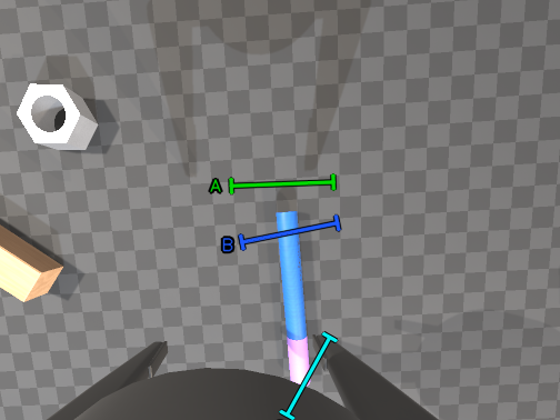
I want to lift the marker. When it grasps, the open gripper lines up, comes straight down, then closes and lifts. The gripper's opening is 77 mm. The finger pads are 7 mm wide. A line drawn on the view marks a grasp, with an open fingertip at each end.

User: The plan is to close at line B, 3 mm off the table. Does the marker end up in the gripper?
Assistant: Yes
